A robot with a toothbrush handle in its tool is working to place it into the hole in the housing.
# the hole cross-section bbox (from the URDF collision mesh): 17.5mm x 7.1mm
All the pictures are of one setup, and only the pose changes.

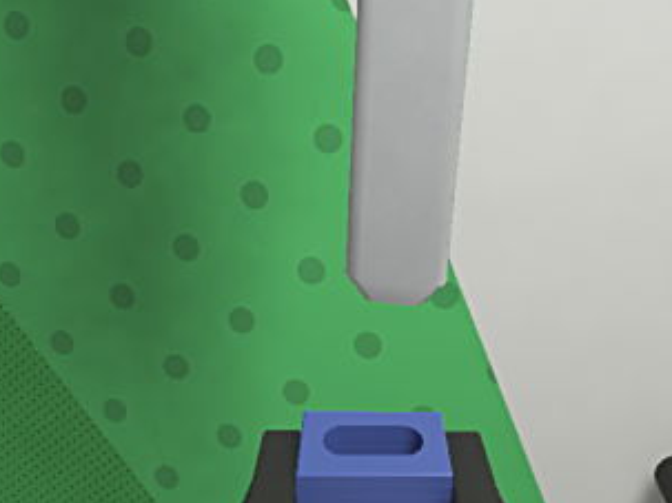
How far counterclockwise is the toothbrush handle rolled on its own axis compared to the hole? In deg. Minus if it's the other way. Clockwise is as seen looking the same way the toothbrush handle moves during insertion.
-9

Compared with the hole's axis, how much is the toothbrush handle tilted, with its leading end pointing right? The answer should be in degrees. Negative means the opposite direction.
-2

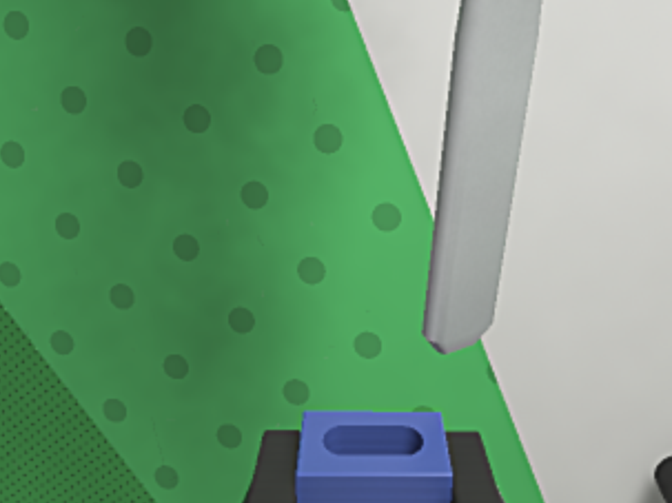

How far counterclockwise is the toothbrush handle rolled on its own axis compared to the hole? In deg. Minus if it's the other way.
32

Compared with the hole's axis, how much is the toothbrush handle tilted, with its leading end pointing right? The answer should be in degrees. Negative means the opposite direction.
-3

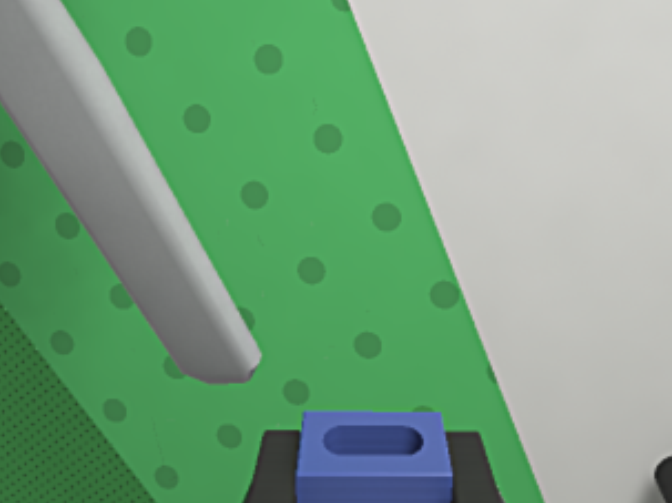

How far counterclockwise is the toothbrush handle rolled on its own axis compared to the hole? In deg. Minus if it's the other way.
-14

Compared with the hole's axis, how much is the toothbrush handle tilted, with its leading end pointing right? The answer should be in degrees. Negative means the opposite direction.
18

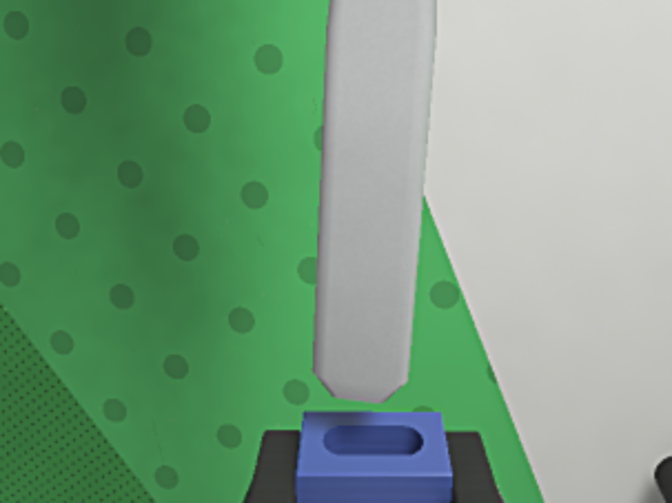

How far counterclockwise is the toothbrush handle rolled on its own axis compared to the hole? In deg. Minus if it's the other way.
-8

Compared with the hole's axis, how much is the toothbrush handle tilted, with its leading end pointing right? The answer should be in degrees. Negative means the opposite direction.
-3

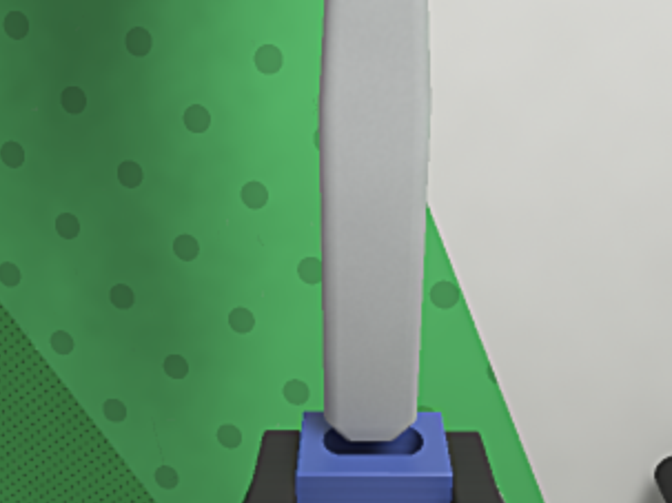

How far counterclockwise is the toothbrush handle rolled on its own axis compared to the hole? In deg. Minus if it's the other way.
0

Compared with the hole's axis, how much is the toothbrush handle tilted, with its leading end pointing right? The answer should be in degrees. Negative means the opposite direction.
0

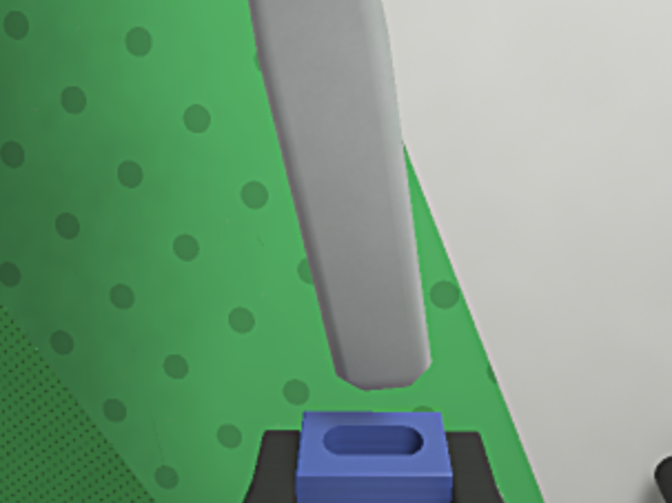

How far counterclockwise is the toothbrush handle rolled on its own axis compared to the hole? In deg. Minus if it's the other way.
-1

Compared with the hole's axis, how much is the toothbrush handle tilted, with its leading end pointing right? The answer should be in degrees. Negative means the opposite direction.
9
